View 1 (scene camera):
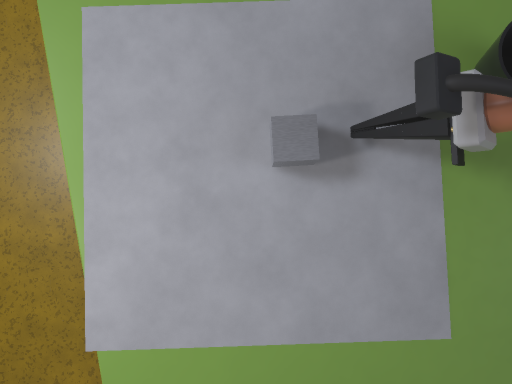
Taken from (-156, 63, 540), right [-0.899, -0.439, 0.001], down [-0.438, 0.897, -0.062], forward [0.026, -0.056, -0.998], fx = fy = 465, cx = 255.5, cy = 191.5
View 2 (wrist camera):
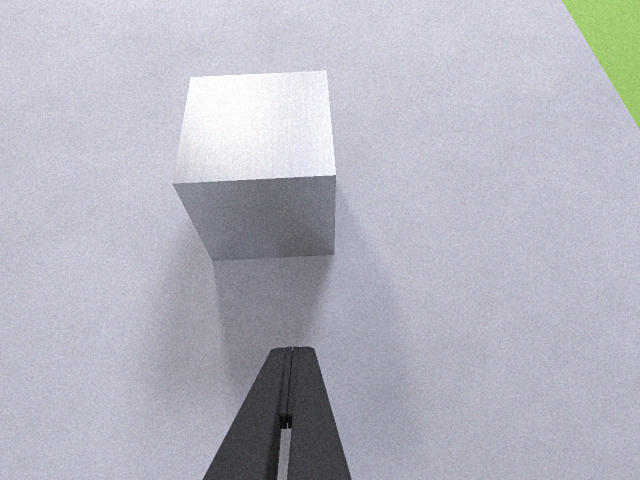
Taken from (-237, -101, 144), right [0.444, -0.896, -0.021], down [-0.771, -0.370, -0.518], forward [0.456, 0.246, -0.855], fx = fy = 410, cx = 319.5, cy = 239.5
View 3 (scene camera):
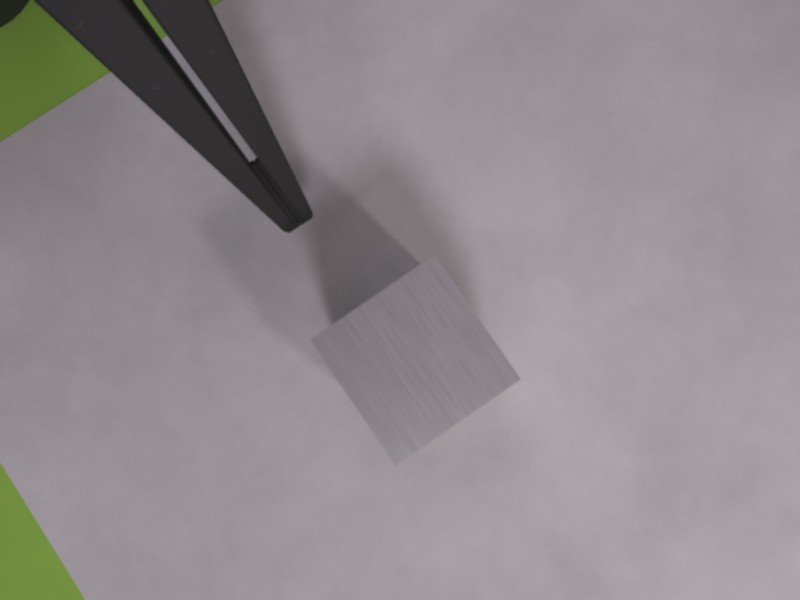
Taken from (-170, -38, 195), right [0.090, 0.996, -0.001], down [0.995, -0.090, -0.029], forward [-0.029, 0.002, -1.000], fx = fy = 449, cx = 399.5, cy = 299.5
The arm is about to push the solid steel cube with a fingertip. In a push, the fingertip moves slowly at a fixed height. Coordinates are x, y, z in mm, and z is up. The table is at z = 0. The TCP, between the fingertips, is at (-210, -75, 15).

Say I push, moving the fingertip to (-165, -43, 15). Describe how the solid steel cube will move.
It slides along with almost no turn.

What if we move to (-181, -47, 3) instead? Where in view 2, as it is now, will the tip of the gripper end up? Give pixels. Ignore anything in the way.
(268, 264)

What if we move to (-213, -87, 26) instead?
(324, 370)

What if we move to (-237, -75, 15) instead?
(247, 439)

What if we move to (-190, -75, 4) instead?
(321, 313)

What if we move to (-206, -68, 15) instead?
(280, 334)

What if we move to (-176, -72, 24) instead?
(331, 252)
